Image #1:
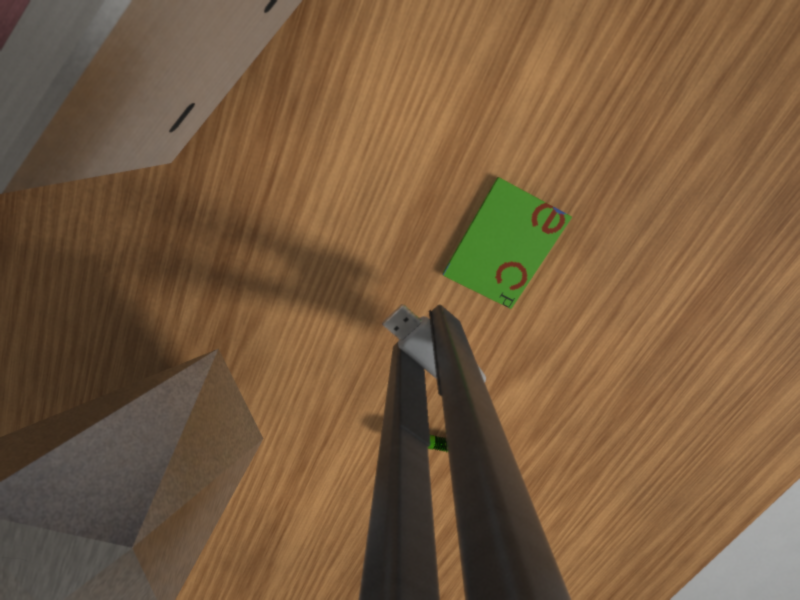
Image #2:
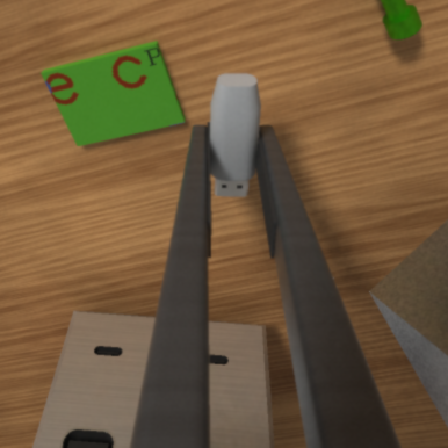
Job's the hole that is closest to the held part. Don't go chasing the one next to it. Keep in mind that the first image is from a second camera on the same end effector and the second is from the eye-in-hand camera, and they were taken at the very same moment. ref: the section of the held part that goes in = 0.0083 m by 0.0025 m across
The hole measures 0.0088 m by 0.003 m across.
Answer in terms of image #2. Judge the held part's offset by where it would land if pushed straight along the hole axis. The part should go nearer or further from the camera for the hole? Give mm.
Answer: Nearer, 0.8 mm.
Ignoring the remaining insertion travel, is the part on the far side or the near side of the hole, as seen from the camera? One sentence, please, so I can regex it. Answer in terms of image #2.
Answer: It is on the far side.
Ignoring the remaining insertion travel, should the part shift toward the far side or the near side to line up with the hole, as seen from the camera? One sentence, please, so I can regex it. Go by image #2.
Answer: It should shift toward the near side.
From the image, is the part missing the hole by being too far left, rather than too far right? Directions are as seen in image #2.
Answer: Yes
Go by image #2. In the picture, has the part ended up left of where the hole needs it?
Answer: Yes
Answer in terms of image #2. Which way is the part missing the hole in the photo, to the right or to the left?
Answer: It's missing it to the left.
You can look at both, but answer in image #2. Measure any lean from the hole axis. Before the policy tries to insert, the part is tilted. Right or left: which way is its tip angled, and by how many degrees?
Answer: Right, 3 degrees
